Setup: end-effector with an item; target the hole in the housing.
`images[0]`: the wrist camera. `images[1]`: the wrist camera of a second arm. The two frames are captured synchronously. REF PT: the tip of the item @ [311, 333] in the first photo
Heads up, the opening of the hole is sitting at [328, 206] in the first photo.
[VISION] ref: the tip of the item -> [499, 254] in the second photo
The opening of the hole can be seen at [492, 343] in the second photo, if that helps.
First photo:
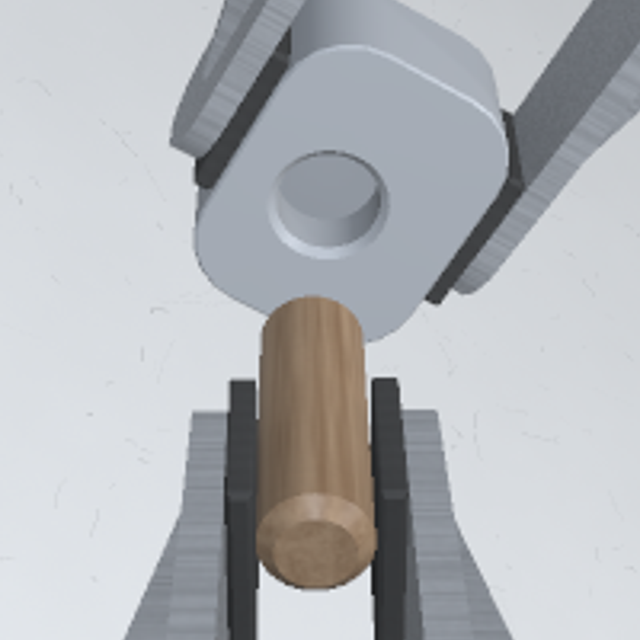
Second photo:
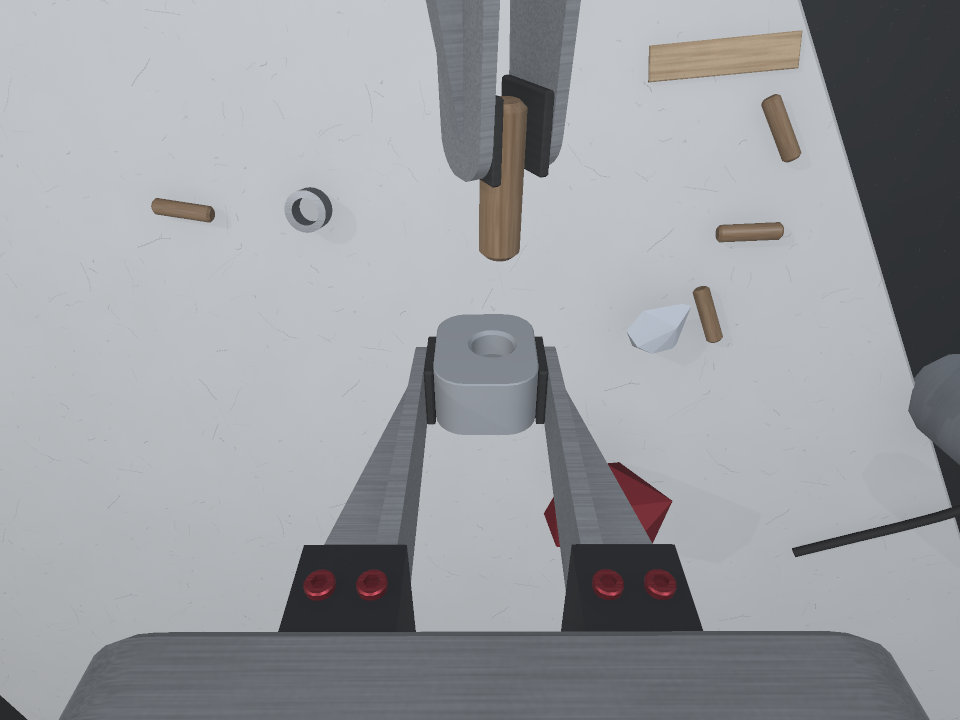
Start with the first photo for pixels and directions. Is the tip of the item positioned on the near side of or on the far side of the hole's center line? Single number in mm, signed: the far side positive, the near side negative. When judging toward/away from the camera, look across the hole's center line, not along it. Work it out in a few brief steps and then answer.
The first photo: tip at [311, 333], hole at [328, 206]
The second photo: tip at [499, 254], hole at [492, 343]
Let g be the gap along the axis, d the offset away from the first photo's camera, and s the offset to the right in the first photo
s ≈ -1.9 mm
In the first photo it looks 12.0 mm out along the axis: 0.47 g + 0.88 d + 0.01 s = 12.0
In the second photo it looks 21.2 mm out along the axis: 0.83 g + 0.47 d - 0.3 s = 21.2
Solving: g = 24.5 mm, d = 0.5 mm
So: 0.5
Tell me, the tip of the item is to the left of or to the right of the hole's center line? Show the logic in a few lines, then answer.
Tip at [311, 333], hole at [328, 206]
Gap along the axis ≈ 24.6 mm
Pushed straight in, it lands at [310, 210]
Its miss has a component of 17.9 px left
Scale that way ≈ 9.5 px/mm
Offset = 17.9 / 9.5 = 1.9 mm
So: left
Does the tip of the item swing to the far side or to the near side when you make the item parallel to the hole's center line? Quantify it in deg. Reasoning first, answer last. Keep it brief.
If it were straight, the item would be seen about 32° from end-on
It's seen about 30° from end-on
Its back end leans 32 - 30 = 2° to the near side, so its tip points to the far side
So: near side, 2°
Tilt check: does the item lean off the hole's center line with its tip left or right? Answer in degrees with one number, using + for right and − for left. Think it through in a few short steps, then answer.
Tip at [311, 333]
30 mm back along its center line: [315, 517]
If it were straight, that would be at [313, 526]
The difference has a component of 1.7 px right
At about 12.15 px/mm, that's 1.7 / 12.15 = 0.1 mm
Its back end leans asin(0.1 / 30) = 0° that way
So: 0
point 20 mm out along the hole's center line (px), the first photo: [330, 304]
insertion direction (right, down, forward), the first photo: [0.00, -0.58, 0.82]
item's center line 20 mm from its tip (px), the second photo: [501, 172]
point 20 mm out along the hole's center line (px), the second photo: [493, 274]
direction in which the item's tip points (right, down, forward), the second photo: [-0.01, 0.80, 0.60]
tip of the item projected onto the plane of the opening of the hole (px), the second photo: [497, 340]
